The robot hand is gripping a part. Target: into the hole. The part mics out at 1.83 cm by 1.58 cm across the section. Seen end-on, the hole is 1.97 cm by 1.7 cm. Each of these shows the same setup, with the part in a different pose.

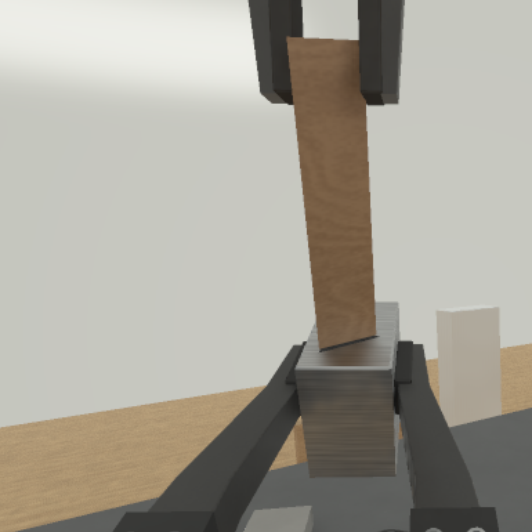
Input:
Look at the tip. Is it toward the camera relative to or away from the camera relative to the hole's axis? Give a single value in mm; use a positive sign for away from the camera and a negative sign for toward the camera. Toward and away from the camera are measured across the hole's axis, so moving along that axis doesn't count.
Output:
0.1

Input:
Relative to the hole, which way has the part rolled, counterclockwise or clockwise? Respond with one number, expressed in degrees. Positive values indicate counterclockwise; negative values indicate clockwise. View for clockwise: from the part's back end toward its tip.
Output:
0

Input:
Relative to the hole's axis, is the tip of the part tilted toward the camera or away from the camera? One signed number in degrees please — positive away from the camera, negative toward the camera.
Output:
0

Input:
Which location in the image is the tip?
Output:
[341, 334]

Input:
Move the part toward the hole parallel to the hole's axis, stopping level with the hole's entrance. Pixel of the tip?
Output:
[342, 337]

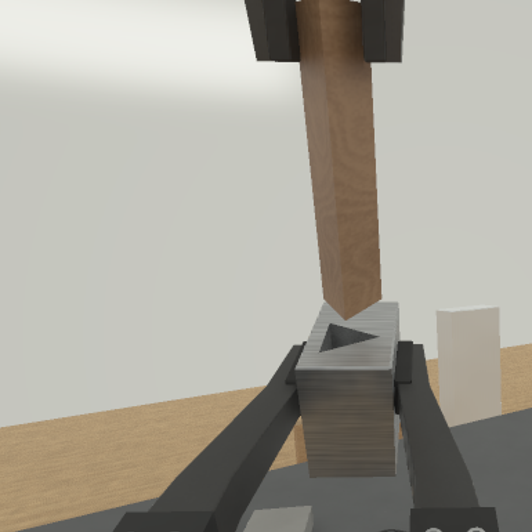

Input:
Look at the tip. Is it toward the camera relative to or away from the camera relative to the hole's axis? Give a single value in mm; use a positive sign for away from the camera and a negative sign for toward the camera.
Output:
2.9

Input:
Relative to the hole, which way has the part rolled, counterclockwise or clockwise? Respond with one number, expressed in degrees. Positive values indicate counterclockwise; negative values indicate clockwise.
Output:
30

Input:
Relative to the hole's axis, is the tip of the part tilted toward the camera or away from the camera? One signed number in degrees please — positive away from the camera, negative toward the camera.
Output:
0

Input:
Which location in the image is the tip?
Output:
[350, 305]

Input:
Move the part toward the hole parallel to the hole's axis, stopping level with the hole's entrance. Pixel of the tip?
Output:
[352, 332]

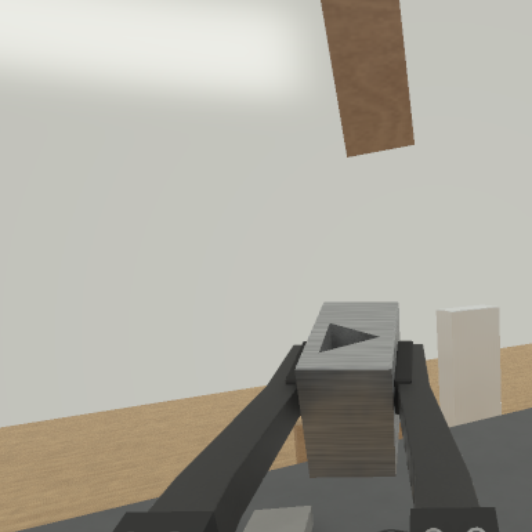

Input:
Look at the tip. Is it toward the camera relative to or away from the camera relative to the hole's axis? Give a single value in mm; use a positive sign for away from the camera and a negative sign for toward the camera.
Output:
-6.3

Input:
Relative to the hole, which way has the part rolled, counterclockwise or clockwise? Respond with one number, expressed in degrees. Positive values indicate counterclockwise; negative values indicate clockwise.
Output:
0

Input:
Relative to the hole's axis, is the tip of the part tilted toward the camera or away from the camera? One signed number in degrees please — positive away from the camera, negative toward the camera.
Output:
1

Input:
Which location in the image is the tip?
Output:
[372, 148]

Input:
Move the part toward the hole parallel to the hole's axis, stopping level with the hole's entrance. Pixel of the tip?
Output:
[382, 344]
